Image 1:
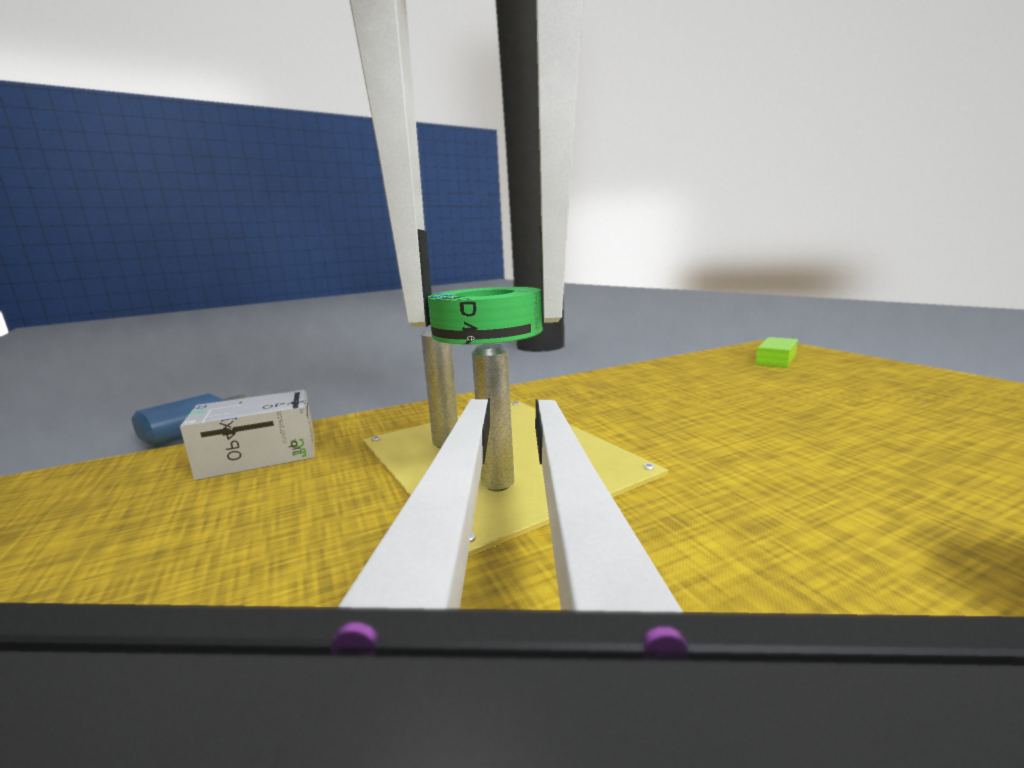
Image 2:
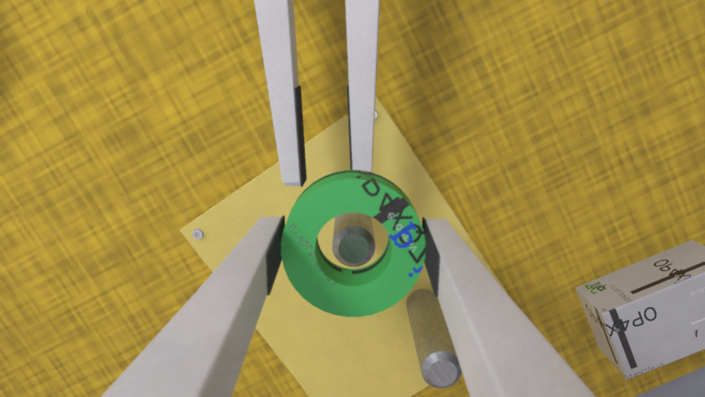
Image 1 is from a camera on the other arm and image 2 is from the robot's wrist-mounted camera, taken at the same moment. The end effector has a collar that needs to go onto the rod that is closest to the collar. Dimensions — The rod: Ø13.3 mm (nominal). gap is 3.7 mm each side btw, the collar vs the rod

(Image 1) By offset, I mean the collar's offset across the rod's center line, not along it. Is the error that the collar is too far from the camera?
No

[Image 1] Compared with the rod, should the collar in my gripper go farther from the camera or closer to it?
It should go farther from the camera.

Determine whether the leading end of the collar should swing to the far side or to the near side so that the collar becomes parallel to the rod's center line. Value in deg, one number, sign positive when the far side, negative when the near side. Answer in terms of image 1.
0
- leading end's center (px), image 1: (487, 332)
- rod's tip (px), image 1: (489, 346)
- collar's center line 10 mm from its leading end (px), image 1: (485, 304)
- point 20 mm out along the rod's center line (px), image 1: (485, 291)
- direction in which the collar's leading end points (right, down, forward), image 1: [0.06, 0.96, 0.29]
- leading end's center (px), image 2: (352, 235)
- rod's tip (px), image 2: (353, 248)
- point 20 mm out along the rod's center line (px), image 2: (354, 271)
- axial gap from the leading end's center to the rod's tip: 6.1 mm
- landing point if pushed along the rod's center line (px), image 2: (352, 229)
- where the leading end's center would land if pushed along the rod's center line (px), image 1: (488, 349)

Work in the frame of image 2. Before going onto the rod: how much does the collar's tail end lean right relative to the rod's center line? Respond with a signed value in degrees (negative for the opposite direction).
0
